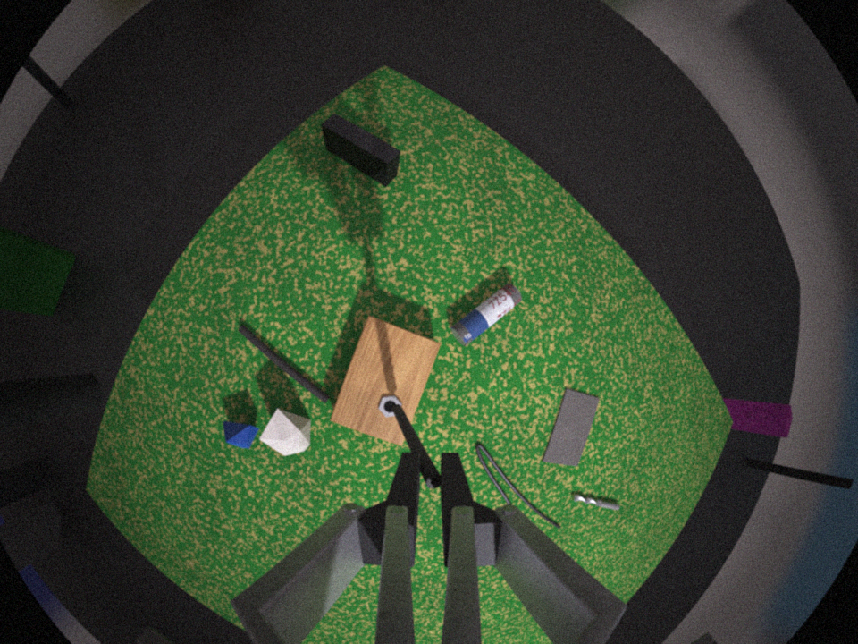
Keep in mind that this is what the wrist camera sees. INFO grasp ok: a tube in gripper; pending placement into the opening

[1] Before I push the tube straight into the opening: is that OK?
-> No. Tilt the tube's rear end 5° to the left and 6° toward the top of the picture, pivoting on its tip. Move the tube 5 mm to the left. Then push it straight in.
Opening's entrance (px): (390, 406)
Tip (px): (397, 408)
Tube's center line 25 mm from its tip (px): (402, 420)
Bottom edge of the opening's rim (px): (390, 412)
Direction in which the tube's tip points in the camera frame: [-0.25, -0.04, 0.97]
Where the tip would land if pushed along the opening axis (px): (396, 406)
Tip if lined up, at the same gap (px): (390, 409)
